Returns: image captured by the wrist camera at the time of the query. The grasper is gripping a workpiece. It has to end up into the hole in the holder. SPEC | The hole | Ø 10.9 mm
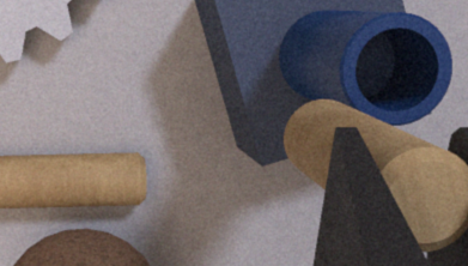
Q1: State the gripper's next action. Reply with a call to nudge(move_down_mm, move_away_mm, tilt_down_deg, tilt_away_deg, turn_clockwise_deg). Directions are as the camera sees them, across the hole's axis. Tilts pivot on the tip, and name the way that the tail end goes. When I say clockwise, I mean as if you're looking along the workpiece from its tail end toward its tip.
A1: nudge(-11.1, 7.7, -1, 0, 0)
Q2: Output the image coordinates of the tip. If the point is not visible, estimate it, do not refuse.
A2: (320,136)
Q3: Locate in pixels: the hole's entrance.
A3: (397,69)
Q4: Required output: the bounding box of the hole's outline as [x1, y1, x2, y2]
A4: [355, 27, 438, 111]
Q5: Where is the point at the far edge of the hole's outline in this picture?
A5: (435,82)
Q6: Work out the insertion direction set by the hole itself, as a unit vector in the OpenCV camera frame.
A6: [-0.01, -0.18, 0.98]
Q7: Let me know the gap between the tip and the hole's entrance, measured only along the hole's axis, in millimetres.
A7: 4 mm
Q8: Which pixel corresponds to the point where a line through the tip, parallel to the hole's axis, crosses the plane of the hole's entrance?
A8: (312,133)
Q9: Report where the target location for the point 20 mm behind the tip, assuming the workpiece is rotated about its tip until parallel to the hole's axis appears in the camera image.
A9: (363,157)
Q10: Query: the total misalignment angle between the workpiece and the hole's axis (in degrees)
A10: 1 deg
